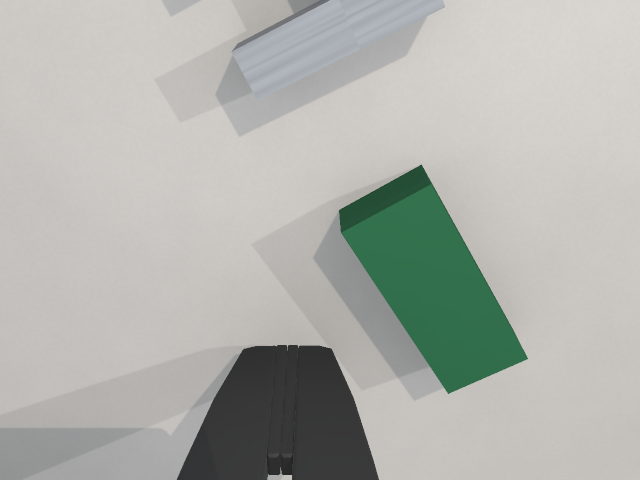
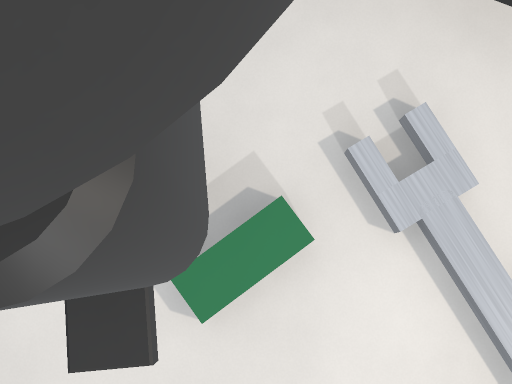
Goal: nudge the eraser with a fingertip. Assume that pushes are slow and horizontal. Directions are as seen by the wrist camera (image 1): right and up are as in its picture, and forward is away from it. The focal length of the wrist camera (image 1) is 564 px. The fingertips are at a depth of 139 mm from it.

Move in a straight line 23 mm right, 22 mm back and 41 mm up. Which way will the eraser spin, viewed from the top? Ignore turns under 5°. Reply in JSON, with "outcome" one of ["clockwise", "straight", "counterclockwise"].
{"outcome": "clockwise"}

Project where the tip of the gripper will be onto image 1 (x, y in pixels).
(394, 176)

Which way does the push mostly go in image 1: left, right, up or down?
up

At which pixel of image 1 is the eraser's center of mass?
(435, 286)

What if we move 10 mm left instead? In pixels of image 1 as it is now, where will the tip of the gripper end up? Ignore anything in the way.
(248, 352)
